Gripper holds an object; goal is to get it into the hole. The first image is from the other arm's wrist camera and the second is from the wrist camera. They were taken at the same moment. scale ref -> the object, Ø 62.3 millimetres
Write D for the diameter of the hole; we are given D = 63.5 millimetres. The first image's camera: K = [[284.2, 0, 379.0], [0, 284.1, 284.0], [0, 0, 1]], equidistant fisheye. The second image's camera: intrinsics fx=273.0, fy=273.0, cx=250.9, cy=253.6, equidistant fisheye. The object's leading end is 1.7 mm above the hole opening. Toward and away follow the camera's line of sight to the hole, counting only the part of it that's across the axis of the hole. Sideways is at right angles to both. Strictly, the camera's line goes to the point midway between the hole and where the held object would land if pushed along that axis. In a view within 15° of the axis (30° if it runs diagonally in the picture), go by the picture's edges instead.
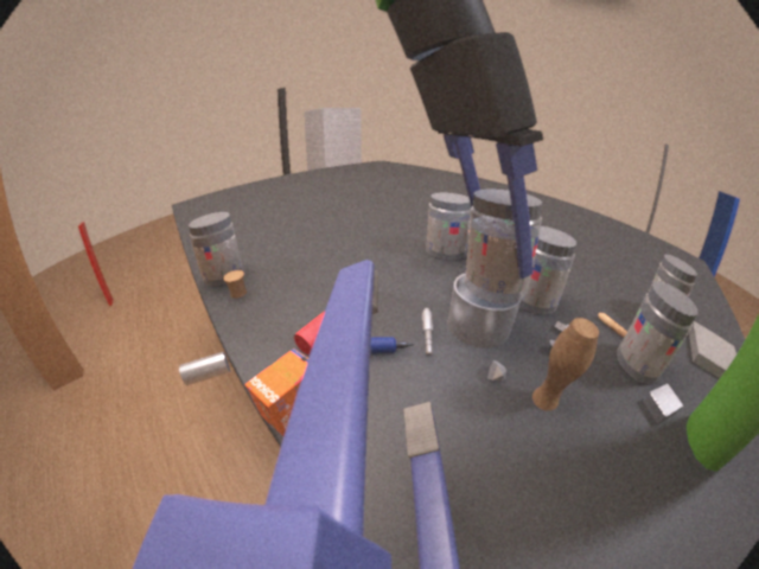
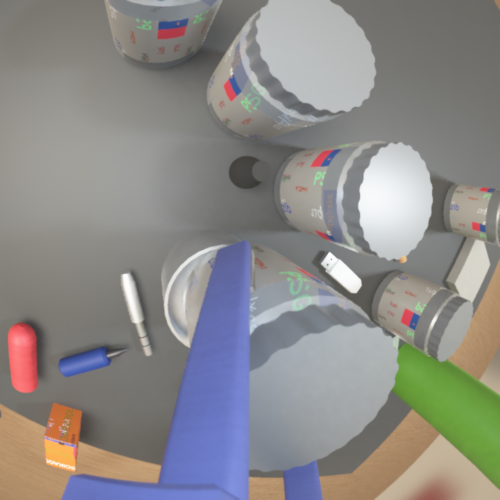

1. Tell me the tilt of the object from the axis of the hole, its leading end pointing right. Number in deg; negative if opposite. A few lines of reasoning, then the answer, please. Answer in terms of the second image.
Leading end at [240, 297]
50 mm back along its center line: [273, 347]
If it were straight, that would be at [279, 347]
The difference has a component of 6.5 px left
At about 2.42 px/mm, that's 6.5 / 2.42 = 2.7 mm
Its rear end leans asin(2.7 / 50) = 3° that way, so its leading end points right
=> 3

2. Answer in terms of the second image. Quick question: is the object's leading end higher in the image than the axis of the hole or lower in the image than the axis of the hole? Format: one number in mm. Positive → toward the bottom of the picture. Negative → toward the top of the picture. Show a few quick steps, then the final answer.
Leading end at [240, 297], hole at [225, 304]
Gap along the axis ≈ 1.7 mm
Pushed straight in, it lands at [239, 296]
Its miss has a component of 6.2 px toward the top of the picture
Scale that way ≈ 1.65 px/mm
Offset = 6.2 / 1.65 = 3.8 mm
=> -3.8

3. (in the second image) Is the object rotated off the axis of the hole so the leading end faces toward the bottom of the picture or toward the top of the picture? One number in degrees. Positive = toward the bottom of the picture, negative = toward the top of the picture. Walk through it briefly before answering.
Leading end at [240, 297]
50 mm back along its center line: [273, 347]
If it were straight, that would be at [279, 347]
The difference has a component of 1.1 px toward the top of the picture
At about 2.08 px/mm, that's 1.1 / 2.08 = 0.5 mm
Its rear end leans asin(0.5 / 50) = 1° that way, so its leading end points toward the bottom of the picture
=> 1
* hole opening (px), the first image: [488, 289]
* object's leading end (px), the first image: [496, 286]
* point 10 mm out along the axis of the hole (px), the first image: [490, 279]
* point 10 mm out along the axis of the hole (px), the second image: [230, 312]
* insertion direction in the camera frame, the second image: [-0.34, -0.25, 0.91]
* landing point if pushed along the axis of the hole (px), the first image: [495, 287]
